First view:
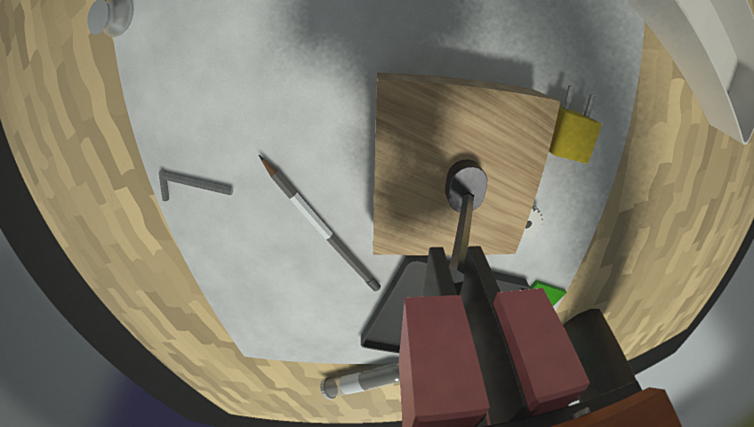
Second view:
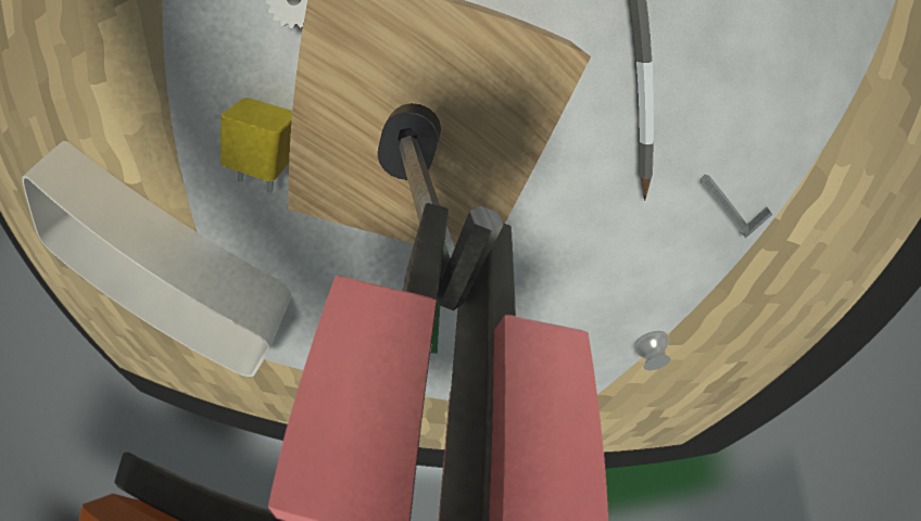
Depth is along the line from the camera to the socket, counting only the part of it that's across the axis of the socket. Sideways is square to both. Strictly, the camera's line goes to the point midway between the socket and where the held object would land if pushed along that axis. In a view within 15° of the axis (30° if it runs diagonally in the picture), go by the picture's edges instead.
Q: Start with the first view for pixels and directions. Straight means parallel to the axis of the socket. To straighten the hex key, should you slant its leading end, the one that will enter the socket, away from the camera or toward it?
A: toward
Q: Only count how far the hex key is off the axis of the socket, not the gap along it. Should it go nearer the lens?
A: No
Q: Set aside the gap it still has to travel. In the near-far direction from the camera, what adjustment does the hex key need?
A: Move it farther from the camera.
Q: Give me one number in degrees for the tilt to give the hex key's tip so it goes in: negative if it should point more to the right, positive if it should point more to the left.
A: +15.7°
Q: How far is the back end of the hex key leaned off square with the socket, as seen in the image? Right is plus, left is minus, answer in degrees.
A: -15.7°
